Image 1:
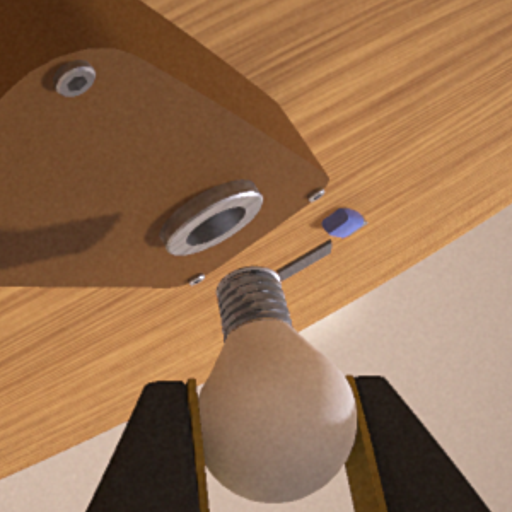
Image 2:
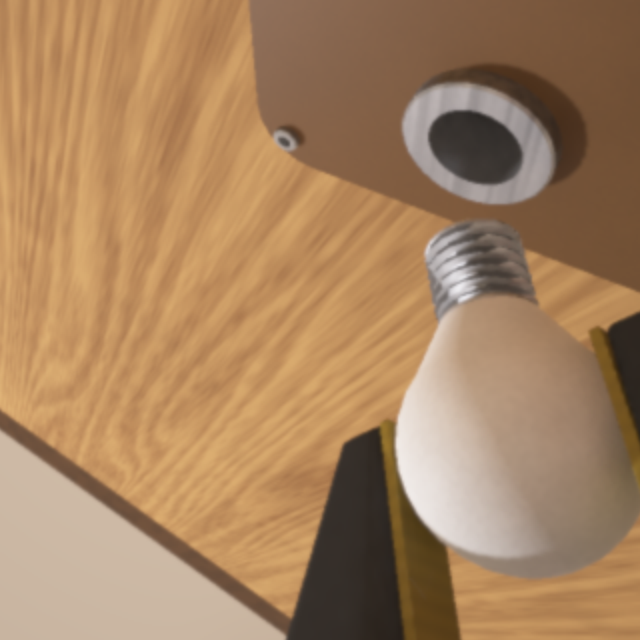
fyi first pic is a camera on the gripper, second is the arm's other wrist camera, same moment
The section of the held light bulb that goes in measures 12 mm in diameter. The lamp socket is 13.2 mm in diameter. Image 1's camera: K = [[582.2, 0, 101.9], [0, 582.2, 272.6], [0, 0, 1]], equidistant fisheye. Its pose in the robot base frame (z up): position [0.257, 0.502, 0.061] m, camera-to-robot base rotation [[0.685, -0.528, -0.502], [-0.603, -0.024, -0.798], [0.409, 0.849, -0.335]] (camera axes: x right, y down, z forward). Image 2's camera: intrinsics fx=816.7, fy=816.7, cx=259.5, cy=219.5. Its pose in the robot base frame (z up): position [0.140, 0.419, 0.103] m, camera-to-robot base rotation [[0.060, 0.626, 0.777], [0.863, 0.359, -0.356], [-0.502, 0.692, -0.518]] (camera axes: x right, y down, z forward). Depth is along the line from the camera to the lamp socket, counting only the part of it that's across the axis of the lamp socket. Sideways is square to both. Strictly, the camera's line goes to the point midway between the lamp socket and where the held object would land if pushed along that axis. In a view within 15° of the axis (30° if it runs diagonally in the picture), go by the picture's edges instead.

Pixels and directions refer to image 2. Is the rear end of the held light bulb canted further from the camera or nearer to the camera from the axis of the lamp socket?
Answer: nearer

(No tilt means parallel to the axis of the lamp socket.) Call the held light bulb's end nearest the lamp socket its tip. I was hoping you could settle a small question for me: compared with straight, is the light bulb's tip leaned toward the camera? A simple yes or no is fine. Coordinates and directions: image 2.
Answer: No

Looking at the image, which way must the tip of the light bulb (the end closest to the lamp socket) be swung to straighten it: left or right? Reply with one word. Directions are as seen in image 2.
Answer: right

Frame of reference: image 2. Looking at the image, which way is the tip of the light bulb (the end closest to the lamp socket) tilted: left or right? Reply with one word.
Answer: left

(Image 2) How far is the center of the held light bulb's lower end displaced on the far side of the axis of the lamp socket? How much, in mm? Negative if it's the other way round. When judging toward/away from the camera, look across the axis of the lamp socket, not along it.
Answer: 0.6

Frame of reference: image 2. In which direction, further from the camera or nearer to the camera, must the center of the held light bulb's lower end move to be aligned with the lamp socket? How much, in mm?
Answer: 0.6 mm nearer

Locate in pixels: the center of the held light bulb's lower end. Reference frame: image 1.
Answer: [248, 286]

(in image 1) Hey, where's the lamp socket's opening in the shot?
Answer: [216, 226]

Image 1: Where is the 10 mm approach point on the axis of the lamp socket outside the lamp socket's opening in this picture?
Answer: [241, 270]

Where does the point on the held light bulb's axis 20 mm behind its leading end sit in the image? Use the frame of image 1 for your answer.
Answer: [268, 383]

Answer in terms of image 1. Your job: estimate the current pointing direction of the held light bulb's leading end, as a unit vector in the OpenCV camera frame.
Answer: [-0.01, -0.74, 0.67]

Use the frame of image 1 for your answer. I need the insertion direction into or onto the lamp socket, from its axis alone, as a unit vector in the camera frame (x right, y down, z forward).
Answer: [-0.41, -0.85, 0.33]

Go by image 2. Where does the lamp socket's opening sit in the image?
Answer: [474, 148]

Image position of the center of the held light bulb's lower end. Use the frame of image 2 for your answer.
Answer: [471, 247]

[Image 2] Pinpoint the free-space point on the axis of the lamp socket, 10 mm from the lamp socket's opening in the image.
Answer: [445, 199]

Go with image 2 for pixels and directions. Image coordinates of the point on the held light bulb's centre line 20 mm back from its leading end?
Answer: [504, 389]

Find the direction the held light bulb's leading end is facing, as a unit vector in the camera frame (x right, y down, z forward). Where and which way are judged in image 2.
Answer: [-0.01, -0.74, 0.67]

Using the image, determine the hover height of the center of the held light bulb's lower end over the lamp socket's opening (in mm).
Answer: 14.5

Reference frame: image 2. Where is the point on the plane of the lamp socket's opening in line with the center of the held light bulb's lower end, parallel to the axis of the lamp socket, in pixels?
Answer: [511, 170]

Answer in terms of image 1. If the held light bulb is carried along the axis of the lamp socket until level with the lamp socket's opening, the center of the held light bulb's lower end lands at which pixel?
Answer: [210, 219]

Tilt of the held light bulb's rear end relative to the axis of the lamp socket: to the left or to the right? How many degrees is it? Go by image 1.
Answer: 13° left

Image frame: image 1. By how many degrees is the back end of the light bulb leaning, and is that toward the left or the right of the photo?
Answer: 13°, toward the left.
